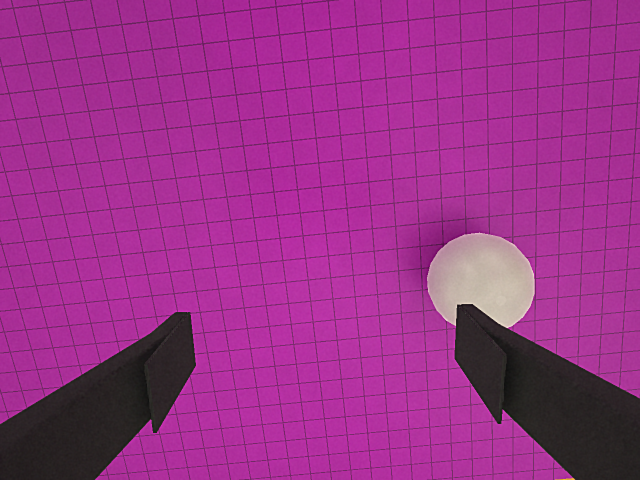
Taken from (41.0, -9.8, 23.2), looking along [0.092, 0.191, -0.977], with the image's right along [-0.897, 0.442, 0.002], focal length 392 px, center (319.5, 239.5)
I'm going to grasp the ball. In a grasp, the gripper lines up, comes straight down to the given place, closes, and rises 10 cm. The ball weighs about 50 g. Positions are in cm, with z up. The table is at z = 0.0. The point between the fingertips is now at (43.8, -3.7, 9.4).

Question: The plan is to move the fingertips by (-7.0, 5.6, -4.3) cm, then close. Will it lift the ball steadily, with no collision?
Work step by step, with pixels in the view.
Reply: Open fingertips: (397, 334) and (597, 329)
Their height above the table: 5.1 cm
Way in: clear.
The fingers overlap it by 0.2 cm from their tips.
They meet a corner or a slope.
That's too steep for friction to hold.
Answer: No.

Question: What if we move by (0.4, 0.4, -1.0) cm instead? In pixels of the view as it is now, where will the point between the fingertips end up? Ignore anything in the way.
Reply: (320, 336)

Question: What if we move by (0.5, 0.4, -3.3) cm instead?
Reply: (317, 315)
